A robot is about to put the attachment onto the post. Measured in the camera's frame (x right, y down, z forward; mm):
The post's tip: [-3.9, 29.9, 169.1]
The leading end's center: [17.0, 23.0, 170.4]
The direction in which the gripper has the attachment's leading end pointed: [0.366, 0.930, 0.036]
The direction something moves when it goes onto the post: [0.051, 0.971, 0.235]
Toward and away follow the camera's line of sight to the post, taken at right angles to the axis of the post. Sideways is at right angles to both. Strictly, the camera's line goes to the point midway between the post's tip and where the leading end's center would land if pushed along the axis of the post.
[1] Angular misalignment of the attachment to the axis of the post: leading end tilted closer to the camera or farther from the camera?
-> Closer
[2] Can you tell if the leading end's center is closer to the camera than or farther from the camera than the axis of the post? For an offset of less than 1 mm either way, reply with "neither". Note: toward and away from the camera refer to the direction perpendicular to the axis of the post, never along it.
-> Farther
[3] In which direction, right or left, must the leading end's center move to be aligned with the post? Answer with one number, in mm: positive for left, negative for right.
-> +21
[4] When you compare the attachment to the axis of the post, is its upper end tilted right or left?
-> Left
